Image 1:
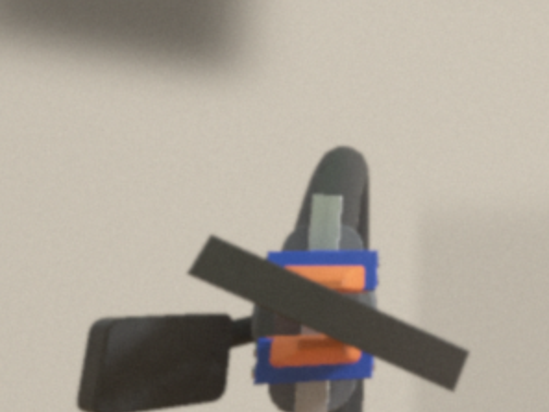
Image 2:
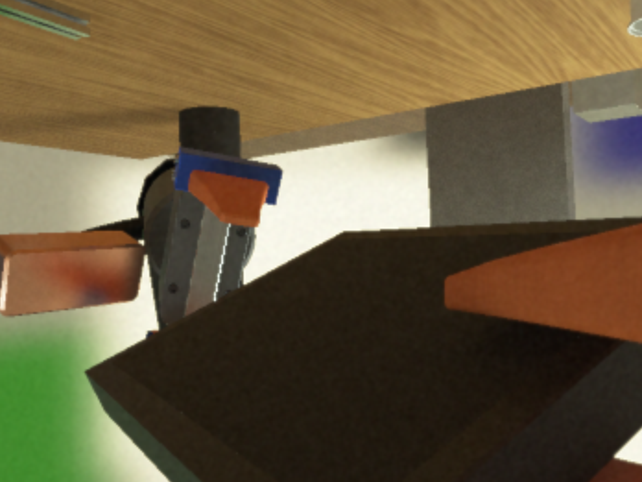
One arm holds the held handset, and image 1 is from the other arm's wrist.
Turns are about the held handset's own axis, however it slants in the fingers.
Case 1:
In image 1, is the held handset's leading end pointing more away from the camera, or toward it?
Toward
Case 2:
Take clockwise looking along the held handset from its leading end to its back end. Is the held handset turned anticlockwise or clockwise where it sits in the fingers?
Clockwise
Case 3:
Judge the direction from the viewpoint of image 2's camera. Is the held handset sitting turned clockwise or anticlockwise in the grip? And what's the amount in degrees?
Anticlockwise, 24°
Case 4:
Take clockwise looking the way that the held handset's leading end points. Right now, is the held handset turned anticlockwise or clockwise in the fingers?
Anticlockwise
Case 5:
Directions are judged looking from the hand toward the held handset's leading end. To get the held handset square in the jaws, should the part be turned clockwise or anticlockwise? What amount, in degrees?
Clockwise, 24°
